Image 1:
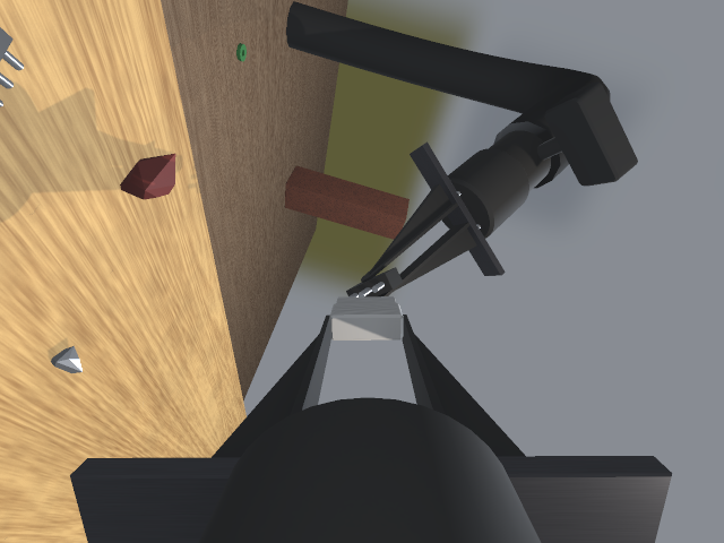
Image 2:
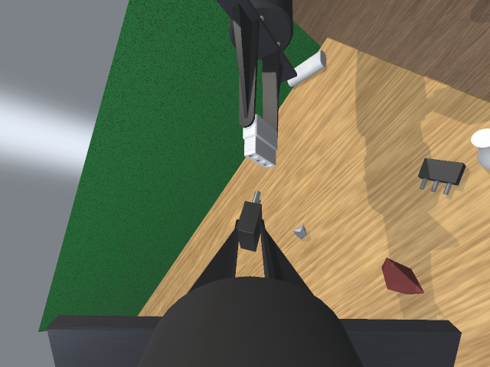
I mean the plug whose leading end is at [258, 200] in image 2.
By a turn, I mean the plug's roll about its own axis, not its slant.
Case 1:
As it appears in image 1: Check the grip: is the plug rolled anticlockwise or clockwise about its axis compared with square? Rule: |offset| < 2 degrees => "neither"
Clockwise

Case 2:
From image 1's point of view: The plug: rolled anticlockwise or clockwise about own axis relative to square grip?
Clockwise

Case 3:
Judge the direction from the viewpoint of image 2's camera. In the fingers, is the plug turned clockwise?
No
